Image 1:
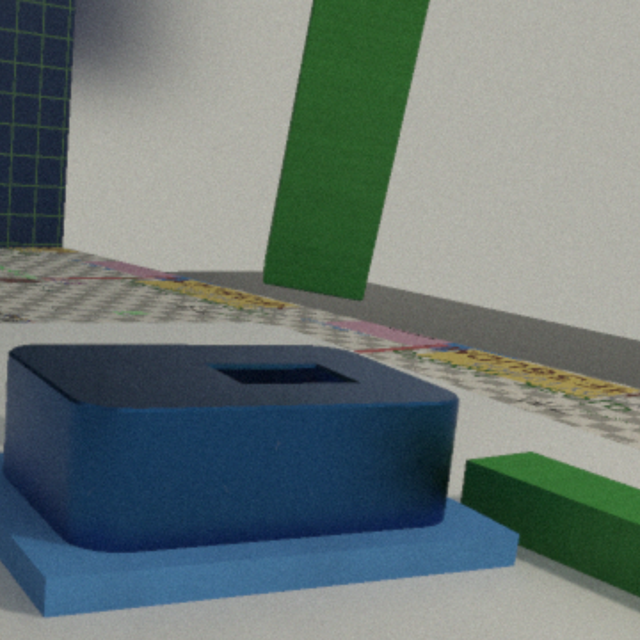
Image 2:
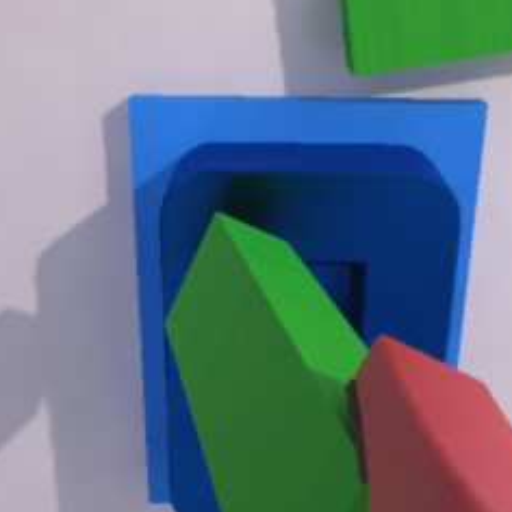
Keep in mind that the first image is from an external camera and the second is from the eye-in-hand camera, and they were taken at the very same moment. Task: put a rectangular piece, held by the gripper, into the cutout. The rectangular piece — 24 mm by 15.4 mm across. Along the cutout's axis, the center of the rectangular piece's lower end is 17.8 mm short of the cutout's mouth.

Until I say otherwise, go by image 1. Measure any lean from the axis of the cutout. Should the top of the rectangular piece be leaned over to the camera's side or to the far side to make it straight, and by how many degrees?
To the far side, 10 degrees.

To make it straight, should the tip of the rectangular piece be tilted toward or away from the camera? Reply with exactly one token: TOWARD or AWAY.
TOWARD

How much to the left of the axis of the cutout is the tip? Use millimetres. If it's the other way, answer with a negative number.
-4.9

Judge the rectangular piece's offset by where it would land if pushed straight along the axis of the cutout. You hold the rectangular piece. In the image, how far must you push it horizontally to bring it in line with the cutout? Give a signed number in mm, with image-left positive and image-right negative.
+4.9 mm

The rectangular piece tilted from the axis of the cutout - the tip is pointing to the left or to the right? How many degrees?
Left, 6°

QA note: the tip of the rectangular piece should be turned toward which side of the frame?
Right

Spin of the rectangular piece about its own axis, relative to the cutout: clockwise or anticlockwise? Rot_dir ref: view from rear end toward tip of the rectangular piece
Clockwise

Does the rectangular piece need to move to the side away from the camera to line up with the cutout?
No

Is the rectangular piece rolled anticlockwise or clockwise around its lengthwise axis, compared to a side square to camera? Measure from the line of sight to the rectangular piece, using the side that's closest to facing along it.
Anticlockwise
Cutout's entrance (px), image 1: [282, 373]
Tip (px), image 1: [311, 283]
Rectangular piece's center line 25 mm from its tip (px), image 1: [332, 182]
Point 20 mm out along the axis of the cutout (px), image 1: [290, 284]
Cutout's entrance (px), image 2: [315, 326]
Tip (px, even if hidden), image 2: [225, 282]
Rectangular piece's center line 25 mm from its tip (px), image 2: [249, 330]
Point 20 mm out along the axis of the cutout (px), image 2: [320, 363]
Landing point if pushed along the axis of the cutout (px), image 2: [228, 253]
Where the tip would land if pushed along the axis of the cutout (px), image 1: [304, 355]

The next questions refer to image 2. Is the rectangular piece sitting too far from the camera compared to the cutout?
No

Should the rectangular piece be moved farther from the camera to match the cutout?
Yes
